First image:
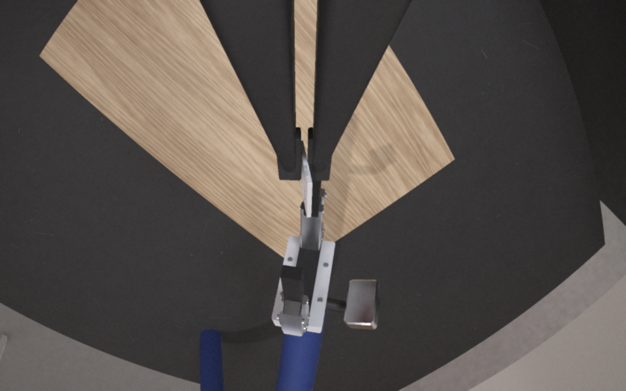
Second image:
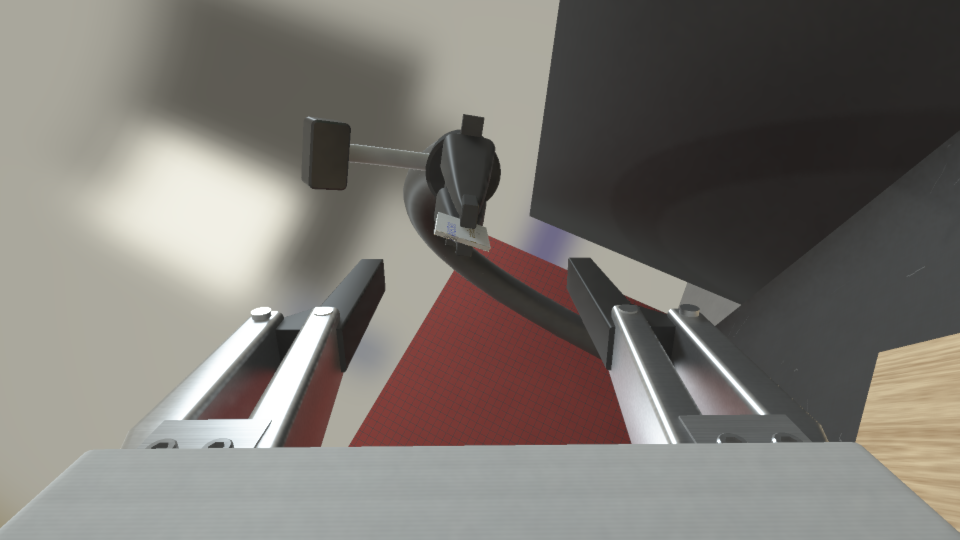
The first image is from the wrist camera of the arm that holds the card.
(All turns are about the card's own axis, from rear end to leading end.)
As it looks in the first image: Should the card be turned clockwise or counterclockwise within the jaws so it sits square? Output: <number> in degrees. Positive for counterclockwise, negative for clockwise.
-10.5
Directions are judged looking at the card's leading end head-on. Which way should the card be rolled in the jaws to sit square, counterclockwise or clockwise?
counterclockwise
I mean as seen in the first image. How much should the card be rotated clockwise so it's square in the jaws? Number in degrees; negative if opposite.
+10.5
